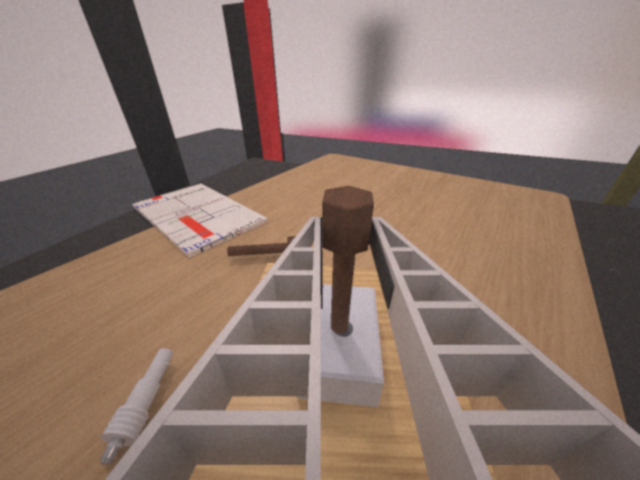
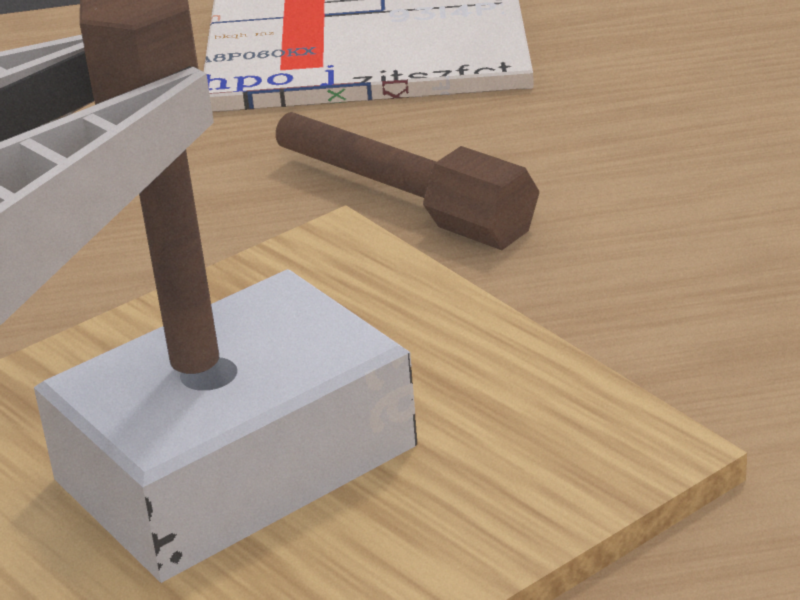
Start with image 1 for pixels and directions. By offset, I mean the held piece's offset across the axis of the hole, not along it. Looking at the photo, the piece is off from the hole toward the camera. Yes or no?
Yes

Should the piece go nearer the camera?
No

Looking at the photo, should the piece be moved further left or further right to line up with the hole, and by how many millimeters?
Further right, 1.9 mm

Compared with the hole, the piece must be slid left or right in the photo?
Right
